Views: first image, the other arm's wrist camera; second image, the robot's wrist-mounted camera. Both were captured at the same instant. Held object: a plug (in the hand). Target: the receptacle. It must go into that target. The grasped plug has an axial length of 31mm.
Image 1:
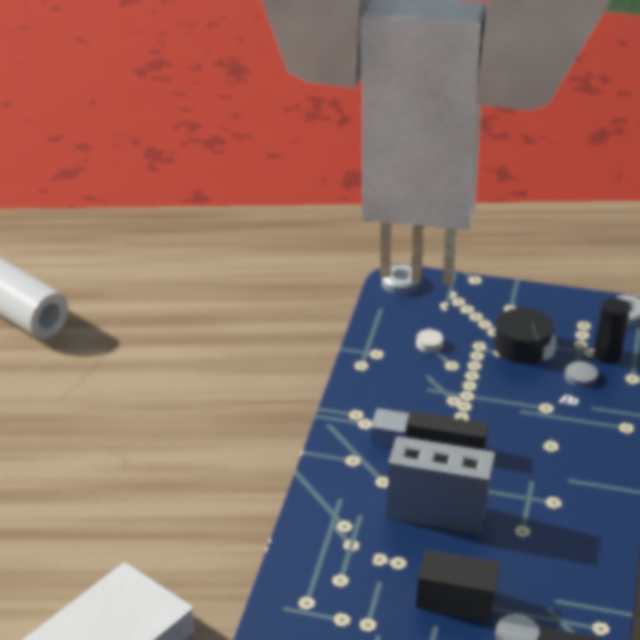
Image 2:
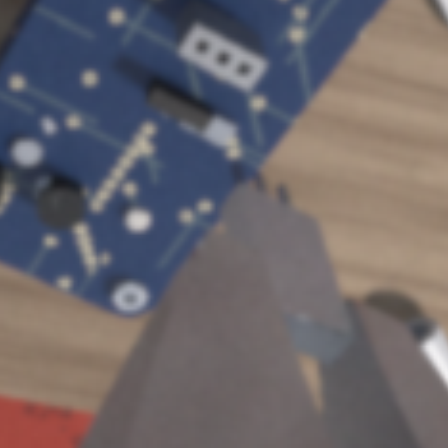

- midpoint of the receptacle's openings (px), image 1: [441, 457]
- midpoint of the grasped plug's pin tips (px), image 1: [416, 279]
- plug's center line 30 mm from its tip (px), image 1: [424, 21]
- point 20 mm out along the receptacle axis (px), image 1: [455, 321]
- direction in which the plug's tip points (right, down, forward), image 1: [0.07, 0.74, 0.67]
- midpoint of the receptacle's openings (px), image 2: [222, 58]
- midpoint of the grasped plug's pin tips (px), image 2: [258, 176]
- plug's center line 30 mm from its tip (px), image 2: [298, 327]
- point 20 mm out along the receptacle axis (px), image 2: [236, 129]
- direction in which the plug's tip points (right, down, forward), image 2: [-0.05, -0.61, 0.79]
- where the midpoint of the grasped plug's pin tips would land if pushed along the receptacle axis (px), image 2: [241, 91]
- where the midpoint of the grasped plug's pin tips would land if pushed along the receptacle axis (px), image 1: [404, 434]
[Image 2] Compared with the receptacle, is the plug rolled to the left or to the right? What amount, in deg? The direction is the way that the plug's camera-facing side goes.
left, 0.5°
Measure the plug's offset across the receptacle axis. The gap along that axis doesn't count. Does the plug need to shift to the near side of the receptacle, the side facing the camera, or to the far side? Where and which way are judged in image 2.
near
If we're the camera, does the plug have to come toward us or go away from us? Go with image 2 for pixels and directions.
toward us
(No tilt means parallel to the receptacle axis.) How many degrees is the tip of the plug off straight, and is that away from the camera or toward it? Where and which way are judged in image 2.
1.8°, toward the camera
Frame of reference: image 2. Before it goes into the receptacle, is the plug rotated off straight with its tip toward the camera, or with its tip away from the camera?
It's rotated with its tip toward the camera.
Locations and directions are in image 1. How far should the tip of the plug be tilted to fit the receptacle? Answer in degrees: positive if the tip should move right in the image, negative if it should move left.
-2.4°
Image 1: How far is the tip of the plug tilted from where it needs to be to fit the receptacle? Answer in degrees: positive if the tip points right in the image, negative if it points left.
+2.4°
